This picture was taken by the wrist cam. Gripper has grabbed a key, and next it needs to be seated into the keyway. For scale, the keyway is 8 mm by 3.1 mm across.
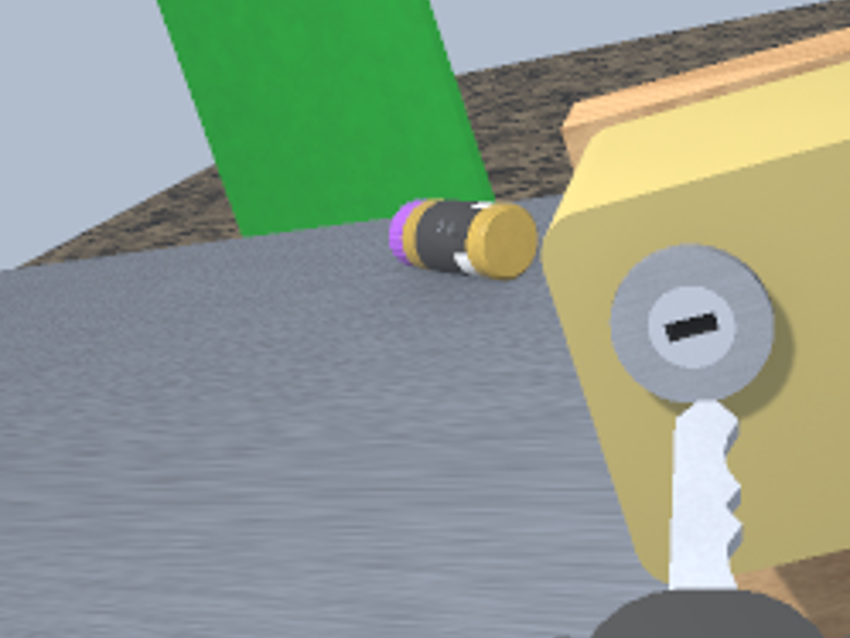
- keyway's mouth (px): [691, 327]
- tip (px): [707, 409]
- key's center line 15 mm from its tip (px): [707, 510]
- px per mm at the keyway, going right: 6.5
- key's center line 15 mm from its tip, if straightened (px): [701, 487]
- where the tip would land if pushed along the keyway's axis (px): [717, 271]
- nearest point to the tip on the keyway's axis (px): [674, 479]
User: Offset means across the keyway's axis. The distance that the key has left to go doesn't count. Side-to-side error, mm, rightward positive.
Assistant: 3.1 mm
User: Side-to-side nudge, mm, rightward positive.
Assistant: -3.1 mm
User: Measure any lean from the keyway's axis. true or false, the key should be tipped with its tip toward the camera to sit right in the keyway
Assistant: false
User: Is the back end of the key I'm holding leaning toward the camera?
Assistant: No.
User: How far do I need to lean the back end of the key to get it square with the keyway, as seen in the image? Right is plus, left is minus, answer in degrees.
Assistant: -3.2°
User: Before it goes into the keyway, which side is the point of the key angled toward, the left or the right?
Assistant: It's angled toward the left.
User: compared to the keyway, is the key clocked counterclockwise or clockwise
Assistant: clockwise
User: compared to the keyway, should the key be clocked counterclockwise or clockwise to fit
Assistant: counterclockwise
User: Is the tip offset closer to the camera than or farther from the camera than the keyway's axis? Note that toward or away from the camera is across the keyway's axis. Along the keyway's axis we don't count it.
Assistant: closer
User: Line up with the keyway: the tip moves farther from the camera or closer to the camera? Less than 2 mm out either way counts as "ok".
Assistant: farther
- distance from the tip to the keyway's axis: 9.9 mm
